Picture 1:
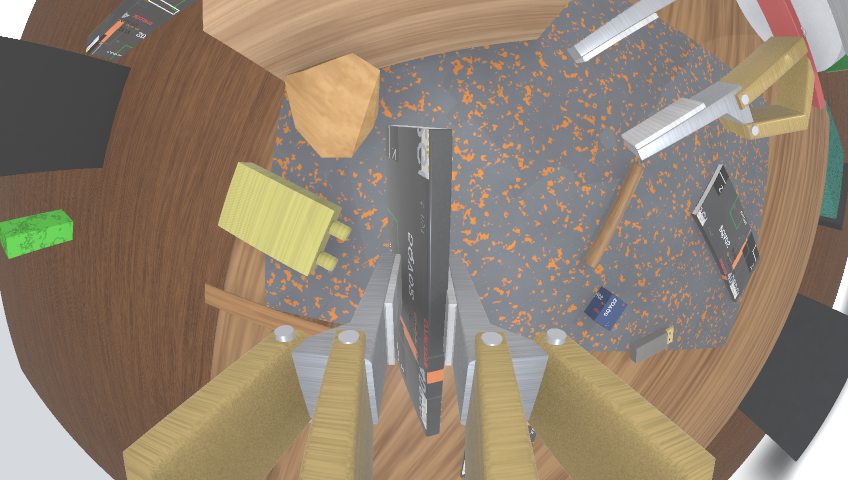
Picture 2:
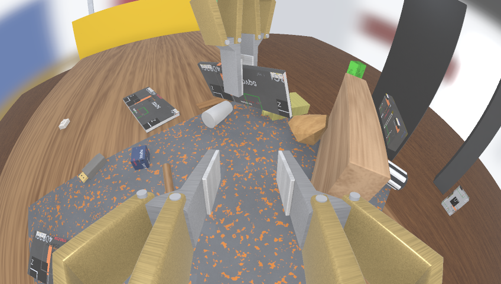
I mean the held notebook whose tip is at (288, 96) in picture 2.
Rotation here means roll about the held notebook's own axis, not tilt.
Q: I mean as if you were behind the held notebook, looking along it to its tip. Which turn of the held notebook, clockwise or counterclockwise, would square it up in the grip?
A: counterclockwise
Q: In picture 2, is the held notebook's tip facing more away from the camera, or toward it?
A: toward
